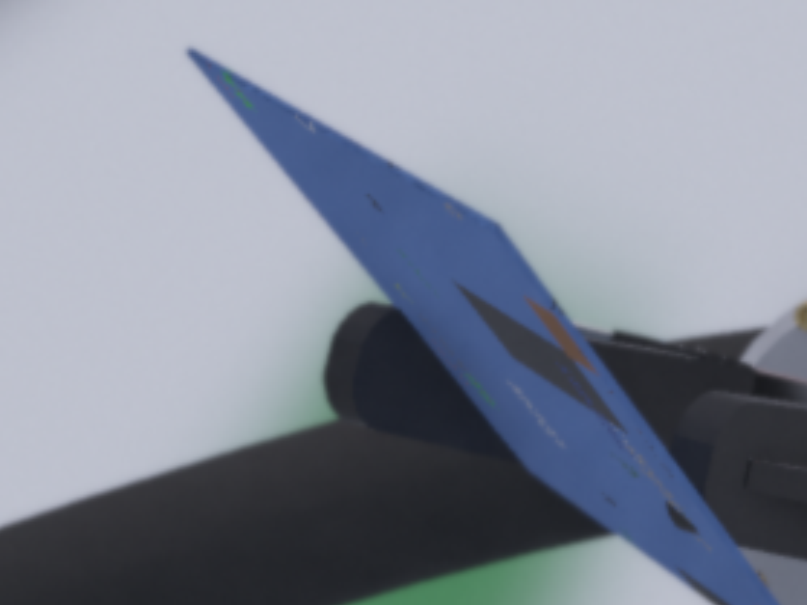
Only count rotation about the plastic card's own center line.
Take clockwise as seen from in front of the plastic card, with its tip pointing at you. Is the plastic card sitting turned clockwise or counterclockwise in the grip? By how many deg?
17° clockwise

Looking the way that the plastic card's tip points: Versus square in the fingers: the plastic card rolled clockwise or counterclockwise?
Counterclockwise

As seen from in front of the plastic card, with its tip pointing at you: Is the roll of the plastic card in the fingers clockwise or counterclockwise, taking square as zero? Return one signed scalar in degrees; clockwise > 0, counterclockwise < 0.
17

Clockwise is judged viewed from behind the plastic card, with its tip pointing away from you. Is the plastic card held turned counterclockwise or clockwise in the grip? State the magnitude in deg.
17° counterclockwise
